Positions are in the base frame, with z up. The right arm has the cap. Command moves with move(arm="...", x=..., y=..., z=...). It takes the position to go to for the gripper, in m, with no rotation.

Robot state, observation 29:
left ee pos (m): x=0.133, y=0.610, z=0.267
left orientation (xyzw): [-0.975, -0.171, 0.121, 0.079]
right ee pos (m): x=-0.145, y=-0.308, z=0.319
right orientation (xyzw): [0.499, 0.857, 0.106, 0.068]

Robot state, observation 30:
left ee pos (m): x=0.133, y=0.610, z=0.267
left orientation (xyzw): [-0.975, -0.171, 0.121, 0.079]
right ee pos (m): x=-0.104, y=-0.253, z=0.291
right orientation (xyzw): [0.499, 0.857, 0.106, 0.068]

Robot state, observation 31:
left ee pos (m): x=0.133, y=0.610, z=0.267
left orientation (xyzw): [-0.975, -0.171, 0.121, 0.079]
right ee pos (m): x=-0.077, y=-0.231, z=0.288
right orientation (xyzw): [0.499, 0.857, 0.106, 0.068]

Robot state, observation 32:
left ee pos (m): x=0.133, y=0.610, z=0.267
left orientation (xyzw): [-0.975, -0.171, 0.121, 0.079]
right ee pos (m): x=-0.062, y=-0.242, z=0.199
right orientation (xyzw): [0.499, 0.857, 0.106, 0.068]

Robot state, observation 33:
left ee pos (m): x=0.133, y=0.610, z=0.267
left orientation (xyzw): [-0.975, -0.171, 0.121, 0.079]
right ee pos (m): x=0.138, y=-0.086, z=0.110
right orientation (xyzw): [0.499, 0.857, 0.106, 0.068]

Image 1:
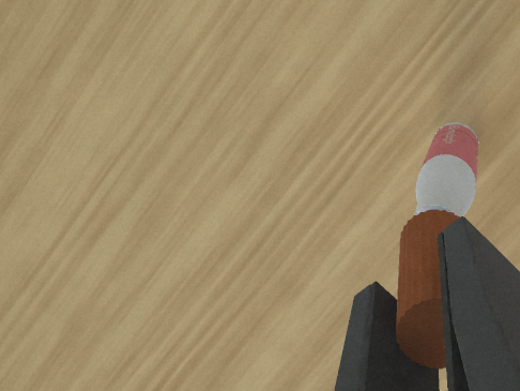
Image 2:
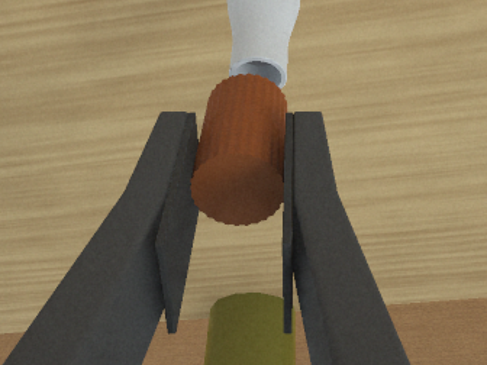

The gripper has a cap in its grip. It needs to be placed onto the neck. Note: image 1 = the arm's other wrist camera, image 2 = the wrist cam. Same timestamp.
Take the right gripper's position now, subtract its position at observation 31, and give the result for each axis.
x=0.215, y=0.145, z=-0.178
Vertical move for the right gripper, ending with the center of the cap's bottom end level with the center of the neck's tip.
move(arm="right", x=0.138, y=-0.086, z=0.100)
